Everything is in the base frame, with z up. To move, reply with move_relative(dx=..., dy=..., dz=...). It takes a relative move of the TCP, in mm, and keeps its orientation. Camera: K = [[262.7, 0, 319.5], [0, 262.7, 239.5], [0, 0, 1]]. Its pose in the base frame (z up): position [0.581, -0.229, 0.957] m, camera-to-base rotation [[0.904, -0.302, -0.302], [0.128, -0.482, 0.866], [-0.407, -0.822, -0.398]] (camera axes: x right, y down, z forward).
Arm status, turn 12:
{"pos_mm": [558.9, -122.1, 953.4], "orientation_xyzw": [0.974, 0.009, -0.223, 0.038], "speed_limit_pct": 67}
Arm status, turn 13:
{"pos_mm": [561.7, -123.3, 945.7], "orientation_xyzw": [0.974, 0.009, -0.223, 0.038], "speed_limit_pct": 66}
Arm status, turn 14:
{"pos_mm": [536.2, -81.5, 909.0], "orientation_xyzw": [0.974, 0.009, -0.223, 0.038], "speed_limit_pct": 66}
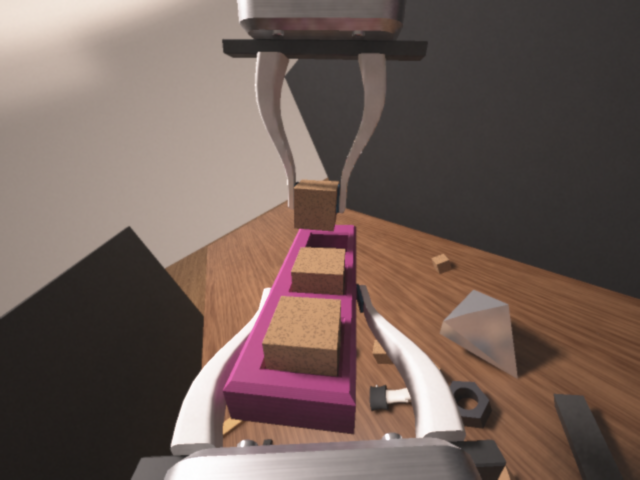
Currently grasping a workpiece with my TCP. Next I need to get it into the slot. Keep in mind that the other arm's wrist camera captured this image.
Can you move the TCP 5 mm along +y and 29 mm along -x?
move_relative(dx=-29.0, dy=5.0, dz=0.0)
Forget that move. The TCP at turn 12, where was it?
[558.9, -122.1, 953.4]
